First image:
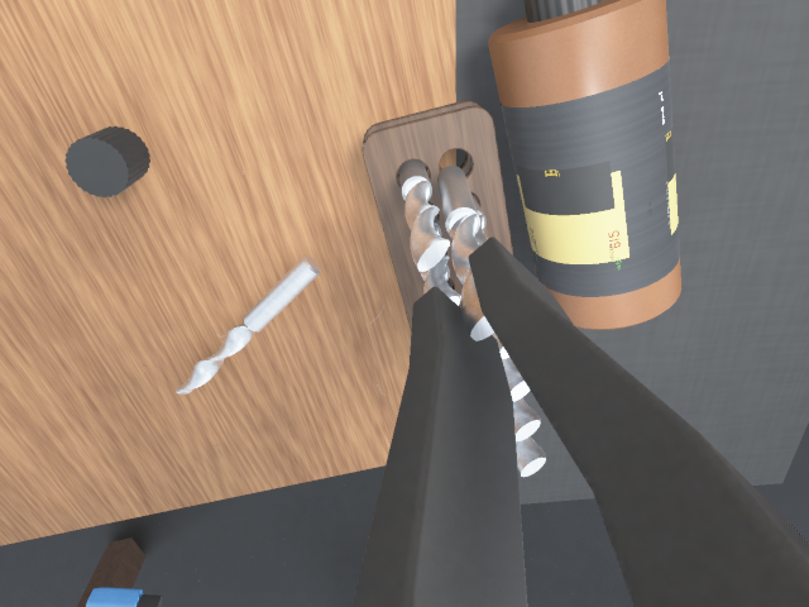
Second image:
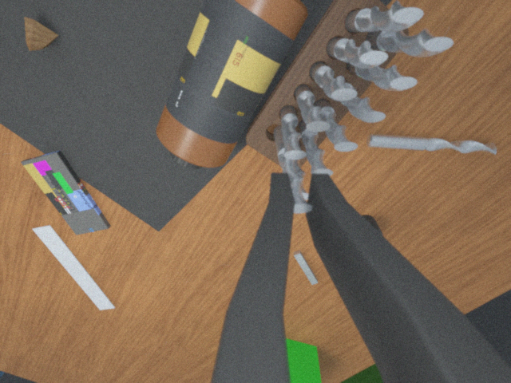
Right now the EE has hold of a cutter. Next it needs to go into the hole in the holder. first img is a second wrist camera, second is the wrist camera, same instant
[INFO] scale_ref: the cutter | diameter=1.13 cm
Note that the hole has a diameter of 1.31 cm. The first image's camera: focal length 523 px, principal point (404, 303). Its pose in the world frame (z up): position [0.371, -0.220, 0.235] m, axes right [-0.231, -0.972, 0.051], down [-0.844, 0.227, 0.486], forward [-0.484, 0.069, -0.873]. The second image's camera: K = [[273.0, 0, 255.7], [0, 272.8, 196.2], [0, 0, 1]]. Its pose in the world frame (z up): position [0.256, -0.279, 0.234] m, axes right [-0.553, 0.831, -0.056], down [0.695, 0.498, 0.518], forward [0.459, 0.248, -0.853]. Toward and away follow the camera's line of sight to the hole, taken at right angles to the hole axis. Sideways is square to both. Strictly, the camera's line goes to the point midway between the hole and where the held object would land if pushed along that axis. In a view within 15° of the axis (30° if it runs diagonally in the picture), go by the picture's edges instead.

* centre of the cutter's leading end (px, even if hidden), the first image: (451, 178)
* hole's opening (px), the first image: (456, 165)
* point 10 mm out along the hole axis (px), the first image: (459, 172)
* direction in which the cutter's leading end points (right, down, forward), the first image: [-0.01, -0.52, 0.85]
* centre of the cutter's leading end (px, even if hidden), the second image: (280, 132)
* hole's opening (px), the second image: (274, 133)
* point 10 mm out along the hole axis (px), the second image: (274, 137)
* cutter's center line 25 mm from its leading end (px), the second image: (283, 143)
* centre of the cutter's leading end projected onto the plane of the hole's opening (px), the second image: (280, 131)
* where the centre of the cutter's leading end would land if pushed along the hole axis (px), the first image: (450, 177)

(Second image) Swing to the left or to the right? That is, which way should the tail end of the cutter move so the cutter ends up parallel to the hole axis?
left

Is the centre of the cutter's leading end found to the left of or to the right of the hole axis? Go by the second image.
right
